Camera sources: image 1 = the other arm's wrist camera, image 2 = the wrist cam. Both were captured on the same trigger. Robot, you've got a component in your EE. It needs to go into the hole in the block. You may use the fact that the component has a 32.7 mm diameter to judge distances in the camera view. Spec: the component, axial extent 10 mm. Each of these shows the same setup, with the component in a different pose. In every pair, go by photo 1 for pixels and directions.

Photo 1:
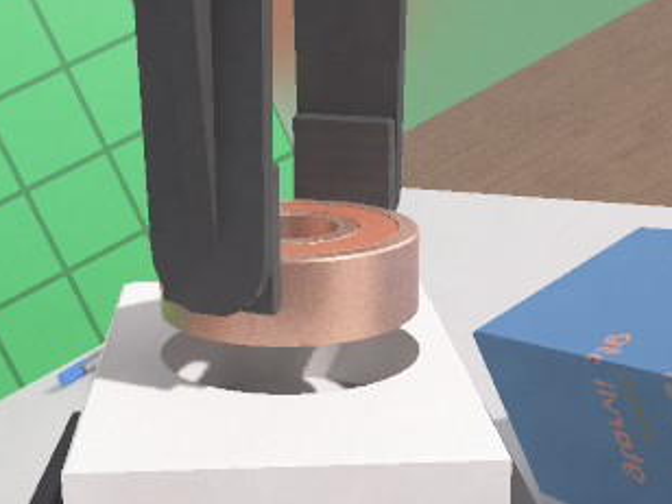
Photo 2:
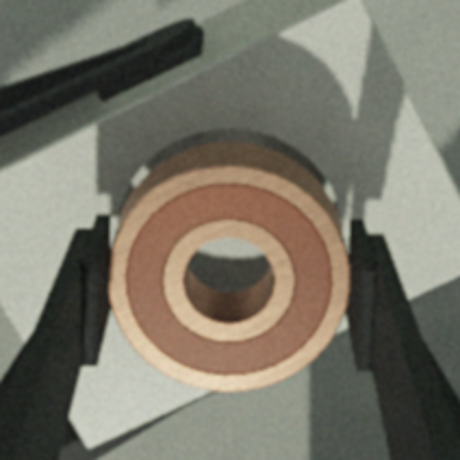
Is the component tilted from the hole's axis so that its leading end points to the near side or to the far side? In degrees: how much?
0°
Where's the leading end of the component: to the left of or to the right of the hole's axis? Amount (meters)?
0.0000 m
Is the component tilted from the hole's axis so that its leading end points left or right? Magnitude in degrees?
0°

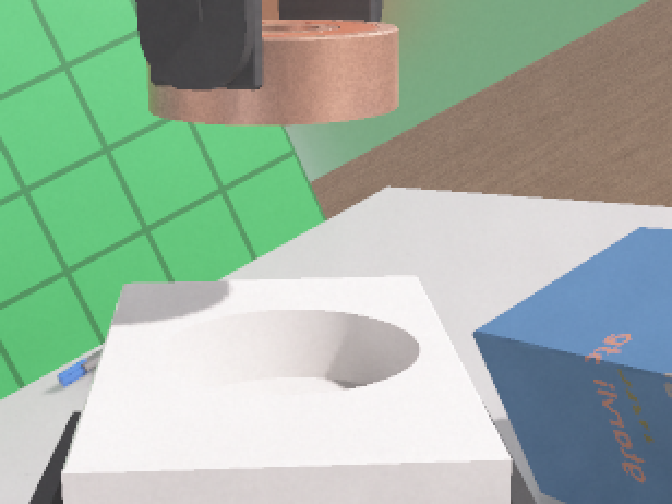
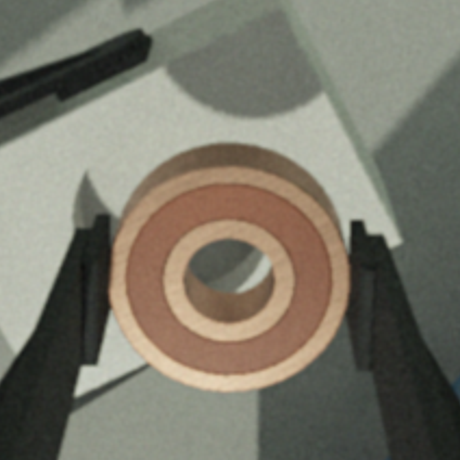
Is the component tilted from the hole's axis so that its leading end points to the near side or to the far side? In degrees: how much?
0°
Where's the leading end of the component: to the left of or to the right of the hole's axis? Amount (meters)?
left, 0.0017 m
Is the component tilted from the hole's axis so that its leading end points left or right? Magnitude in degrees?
0°

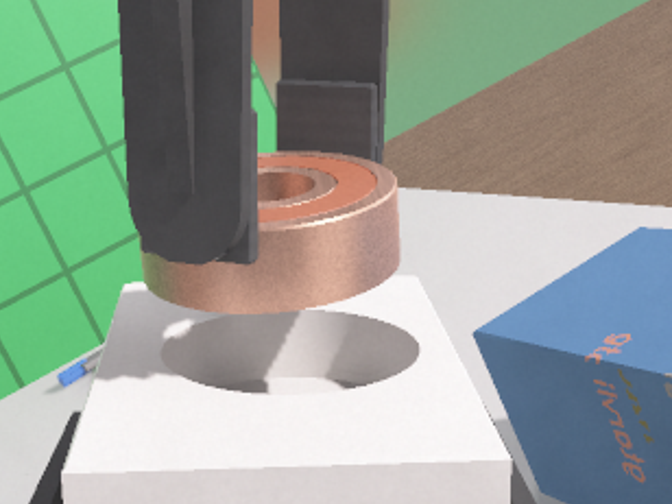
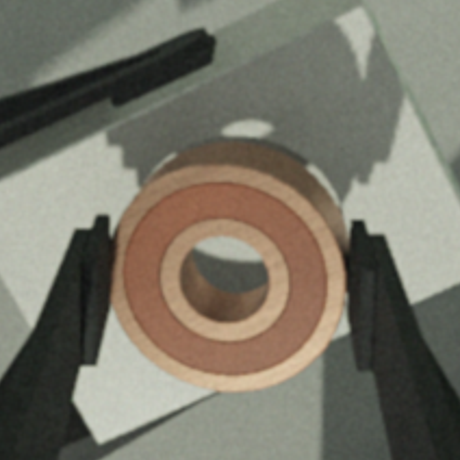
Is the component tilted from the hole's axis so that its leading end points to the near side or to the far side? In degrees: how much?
far side, 5°
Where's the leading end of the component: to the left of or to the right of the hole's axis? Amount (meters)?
left, 0.0022 m
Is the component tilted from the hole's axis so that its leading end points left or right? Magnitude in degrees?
right, 3°

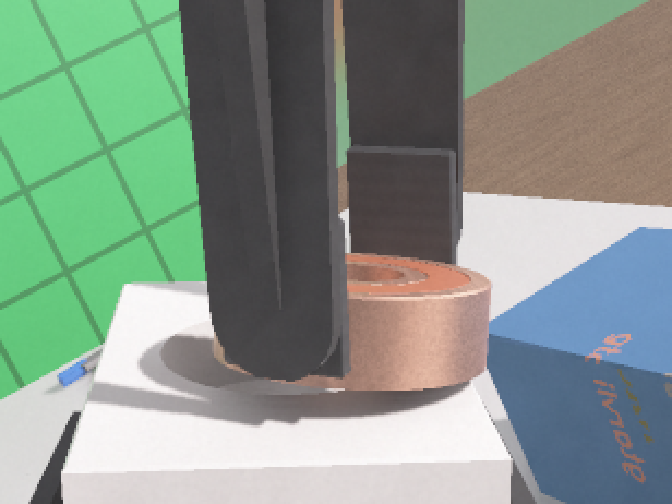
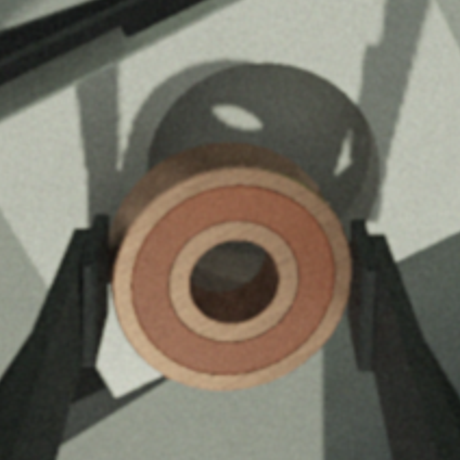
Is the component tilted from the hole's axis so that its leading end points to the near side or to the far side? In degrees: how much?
near side, 6°
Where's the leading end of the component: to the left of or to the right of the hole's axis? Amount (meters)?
right, 0.0073 m
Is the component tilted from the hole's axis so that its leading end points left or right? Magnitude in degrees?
left, 3°

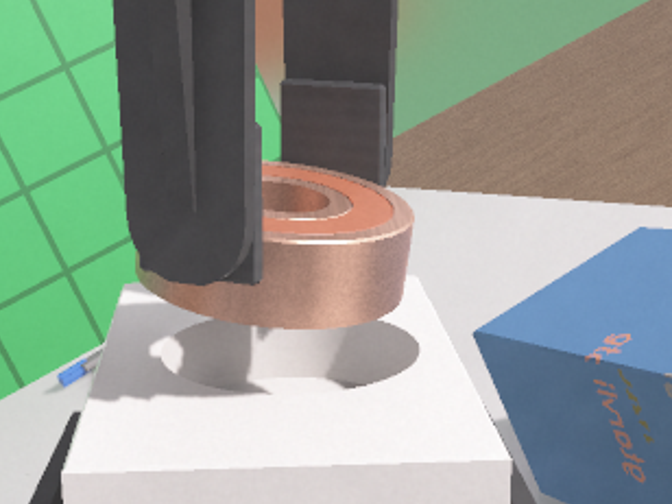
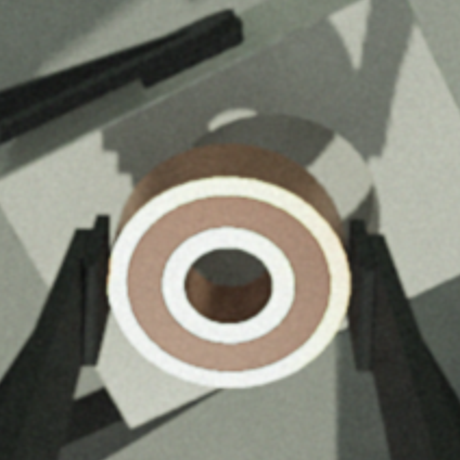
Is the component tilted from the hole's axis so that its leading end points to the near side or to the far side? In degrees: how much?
far side, 5°
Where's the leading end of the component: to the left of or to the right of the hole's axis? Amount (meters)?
left, 0.0024 m
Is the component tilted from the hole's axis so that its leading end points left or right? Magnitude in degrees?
left, 7°
